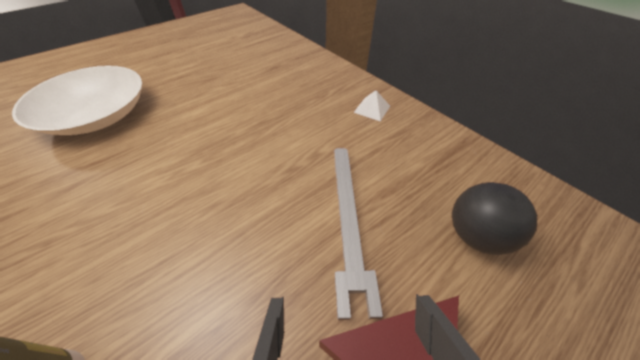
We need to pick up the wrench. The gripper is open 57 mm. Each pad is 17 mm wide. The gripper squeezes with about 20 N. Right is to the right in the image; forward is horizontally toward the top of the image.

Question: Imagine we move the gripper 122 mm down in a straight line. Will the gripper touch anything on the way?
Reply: Yes.
